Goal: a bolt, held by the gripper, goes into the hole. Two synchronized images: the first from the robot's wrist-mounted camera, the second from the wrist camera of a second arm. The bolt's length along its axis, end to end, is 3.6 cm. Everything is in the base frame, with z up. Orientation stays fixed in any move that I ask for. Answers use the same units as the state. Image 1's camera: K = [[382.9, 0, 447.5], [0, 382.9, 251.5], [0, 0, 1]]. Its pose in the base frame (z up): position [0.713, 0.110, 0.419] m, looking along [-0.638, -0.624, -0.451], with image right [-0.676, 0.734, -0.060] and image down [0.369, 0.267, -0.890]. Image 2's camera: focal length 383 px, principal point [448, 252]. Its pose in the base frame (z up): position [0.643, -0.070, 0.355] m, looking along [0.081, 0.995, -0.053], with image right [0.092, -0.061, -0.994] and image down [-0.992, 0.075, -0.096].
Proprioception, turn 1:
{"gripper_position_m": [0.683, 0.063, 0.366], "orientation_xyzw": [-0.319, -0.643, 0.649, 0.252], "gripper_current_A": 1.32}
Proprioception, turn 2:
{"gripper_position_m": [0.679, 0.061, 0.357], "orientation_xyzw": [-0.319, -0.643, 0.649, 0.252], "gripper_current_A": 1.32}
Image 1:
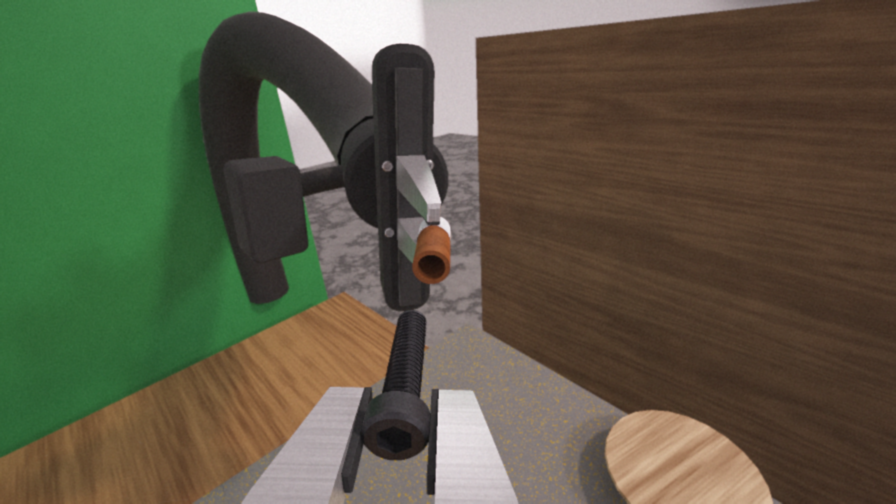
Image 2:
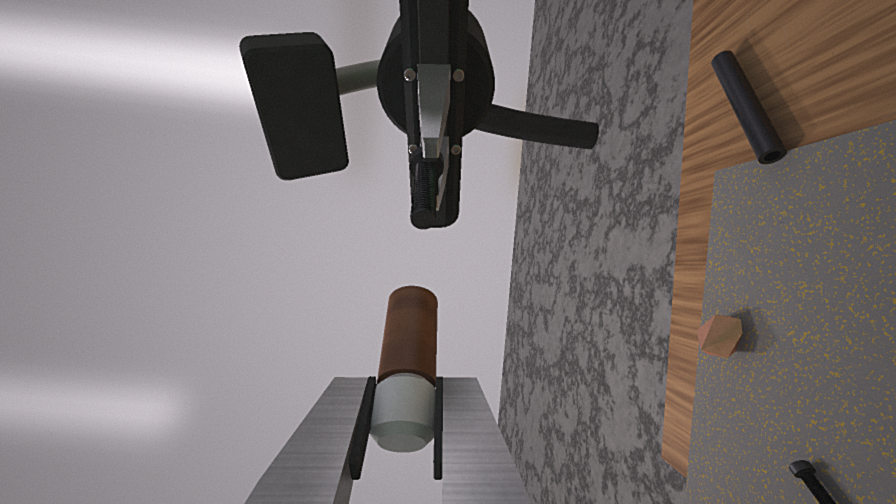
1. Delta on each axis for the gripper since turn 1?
[-0.004, -0.002, -0.009]
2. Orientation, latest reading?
[-0.319, -0.643, 0.649, 0.252]
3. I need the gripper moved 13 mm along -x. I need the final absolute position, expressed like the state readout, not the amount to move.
[0.666, 0.061, 0.357]
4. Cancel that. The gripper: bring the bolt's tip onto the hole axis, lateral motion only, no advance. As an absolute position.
[0.676, 0.064, 0.358]
